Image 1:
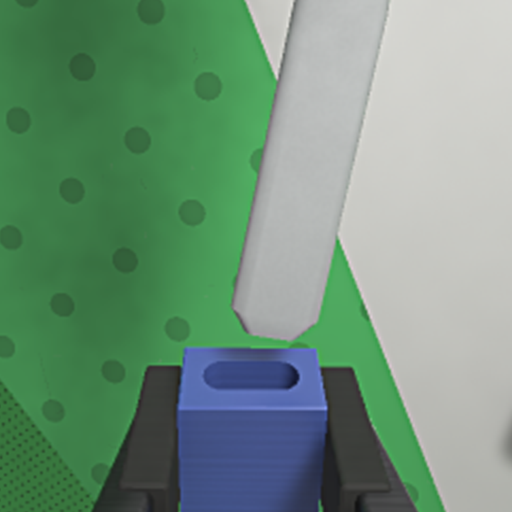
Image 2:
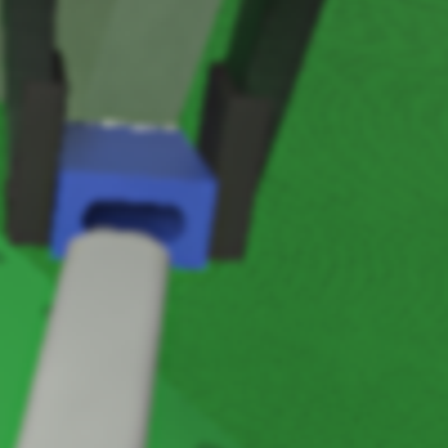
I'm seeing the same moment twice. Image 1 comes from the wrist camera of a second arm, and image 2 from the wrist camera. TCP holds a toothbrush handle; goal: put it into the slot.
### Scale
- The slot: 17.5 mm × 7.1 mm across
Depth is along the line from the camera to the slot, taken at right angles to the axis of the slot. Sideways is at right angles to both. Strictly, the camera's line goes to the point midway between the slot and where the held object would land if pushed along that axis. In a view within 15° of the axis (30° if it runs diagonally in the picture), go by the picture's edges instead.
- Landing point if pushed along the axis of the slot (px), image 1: [268, 372]
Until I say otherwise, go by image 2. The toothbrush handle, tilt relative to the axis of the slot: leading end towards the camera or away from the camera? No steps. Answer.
Towards
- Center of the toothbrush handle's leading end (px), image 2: [120, 241]
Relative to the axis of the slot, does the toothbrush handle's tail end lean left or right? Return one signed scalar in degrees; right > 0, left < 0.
-15.9
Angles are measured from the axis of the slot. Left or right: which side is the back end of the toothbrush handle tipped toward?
Left
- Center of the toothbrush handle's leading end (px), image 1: [269, 333]
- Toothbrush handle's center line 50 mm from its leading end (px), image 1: [330, 54]
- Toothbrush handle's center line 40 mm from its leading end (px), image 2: [90, 398]
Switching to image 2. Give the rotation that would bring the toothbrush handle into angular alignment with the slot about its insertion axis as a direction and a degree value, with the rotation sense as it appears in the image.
clockwise 3.3 deg
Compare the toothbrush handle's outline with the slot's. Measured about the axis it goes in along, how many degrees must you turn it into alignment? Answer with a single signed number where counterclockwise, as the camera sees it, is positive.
-3.3 degrees
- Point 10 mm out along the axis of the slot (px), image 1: [252, 330]
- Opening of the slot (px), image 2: [133, 221]
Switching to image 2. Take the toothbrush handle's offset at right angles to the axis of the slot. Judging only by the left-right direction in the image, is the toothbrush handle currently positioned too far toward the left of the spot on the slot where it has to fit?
Yes
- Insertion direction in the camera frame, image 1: [-0.01, 0.93, 0.36]
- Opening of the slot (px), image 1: [251, 375]
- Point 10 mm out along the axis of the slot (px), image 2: [142, 241]
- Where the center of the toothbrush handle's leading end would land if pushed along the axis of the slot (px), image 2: [114, 223]
